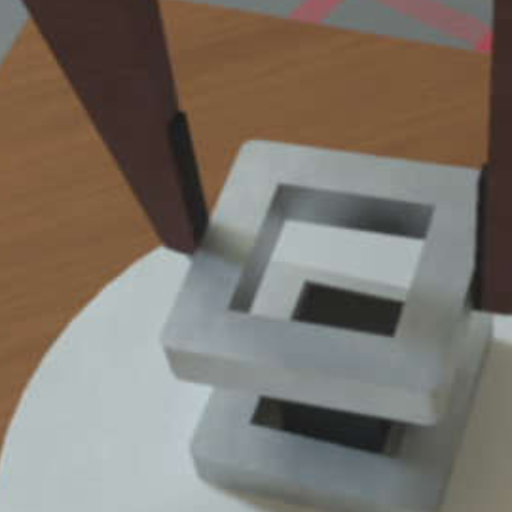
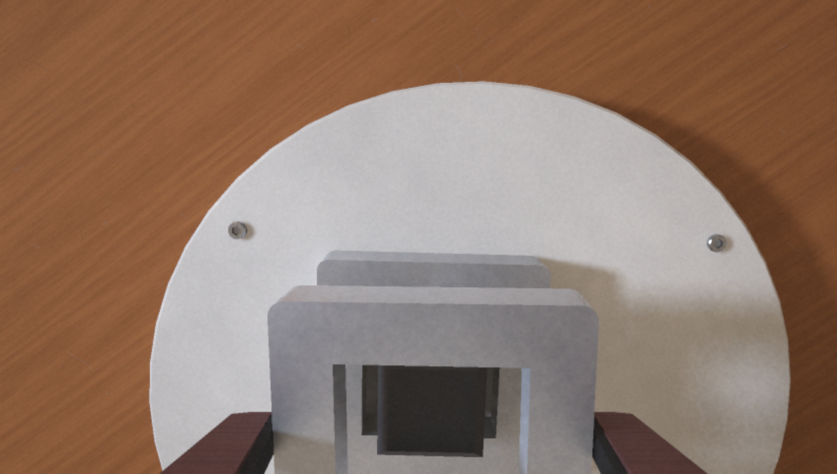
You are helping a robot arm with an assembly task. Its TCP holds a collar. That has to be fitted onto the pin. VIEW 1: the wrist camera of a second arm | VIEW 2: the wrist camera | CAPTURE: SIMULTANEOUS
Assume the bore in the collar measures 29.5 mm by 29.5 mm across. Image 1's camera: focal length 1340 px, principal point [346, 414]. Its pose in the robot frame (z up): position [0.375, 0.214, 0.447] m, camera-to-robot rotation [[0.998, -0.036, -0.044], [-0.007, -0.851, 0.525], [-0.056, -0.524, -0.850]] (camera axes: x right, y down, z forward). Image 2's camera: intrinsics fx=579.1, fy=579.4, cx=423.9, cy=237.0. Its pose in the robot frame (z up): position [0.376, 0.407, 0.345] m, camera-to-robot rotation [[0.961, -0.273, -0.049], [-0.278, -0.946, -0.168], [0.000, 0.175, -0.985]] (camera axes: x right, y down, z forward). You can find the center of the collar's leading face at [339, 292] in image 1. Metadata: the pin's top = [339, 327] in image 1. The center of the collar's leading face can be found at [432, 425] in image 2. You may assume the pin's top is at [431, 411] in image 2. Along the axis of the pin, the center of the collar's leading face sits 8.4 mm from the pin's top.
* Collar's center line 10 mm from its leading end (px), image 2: [430, 457]
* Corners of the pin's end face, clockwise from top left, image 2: [388, 368], [477, 371], [473, 453], [387, 451]
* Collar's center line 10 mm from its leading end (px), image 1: [333, 257]

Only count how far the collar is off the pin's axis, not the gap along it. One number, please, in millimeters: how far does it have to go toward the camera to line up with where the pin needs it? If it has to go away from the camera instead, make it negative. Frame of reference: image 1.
+2 mm

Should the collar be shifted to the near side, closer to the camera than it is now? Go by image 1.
Yes

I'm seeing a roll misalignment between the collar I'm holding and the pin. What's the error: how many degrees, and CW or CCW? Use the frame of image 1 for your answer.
2° CCW

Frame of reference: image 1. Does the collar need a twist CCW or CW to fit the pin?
It needs a 2° twist CW.
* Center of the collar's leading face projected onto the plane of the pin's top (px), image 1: [342, 320]

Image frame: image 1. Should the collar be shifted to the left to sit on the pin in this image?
Yes
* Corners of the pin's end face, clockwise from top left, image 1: [311, 283], [394, 301], [368, 372], [283, 352]
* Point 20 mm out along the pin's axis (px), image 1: [332, 259]
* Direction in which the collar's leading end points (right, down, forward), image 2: [0.05, -0.16, 0.99]
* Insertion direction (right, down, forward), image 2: [0.00, -0.17, 0.98]

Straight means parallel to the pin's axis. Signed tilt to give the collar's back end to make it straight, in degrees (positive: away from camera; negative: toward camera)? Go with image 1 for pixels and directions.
-2°

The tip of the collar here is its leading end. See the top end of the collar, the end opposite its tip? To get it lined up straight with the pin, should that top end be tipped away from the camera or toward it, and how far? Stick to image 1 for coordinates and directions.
Toward the camera, 2 degrees.
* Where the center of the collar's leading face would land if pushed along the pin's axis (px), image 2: [432, 403]

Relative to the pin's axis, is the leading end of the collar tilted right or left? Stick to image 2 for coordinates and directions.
Right

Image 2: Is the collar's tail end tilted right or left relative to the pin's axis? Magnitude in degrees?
3° left
